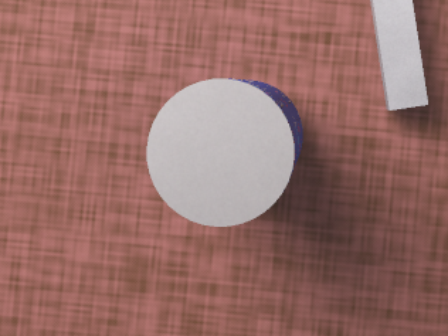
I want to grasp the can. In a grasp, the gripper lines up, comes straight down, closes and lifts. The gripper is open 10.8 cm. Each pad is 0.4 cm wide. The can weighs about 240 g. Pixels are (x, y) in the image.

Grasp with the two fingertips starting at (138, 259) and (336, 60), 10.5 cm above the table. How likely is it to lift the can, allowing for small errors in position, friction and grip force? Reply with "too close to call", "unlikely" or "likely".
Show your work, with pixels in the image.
Way in: clear.
The fingers overlap it by 2.9 cm from their tips.
Width at the pads: 5.2 cm
Once gripped, the pads press on it about 5° from head-on.
Weight: about 240 g
Center of mass: (236, 142), 0.6 cm horizontally from the middle of where it's gripped
The pads can hold that.
Answer: likely
